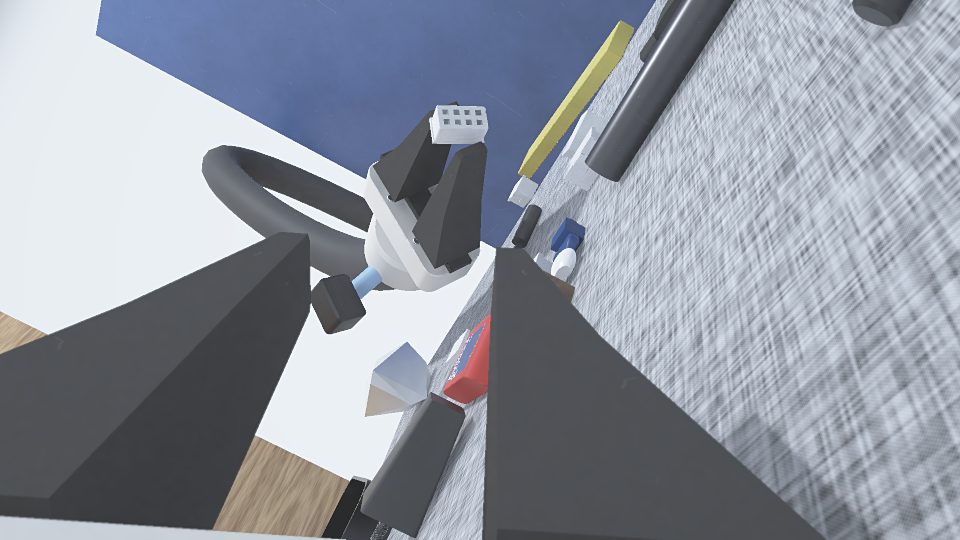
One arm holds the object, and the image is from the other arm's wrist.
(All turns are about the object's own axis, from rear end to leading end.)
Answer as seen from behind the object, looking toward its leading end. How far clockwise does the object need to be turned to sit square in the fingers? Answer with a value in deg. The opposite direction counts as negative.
23.7
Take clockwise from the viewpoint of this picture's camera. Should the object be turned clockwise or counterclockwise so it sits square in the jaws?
counterclockwise
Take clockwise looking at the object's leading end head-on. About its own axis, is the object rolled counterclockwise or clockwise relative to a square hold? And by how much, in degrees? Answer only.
clockwise, 23.7°
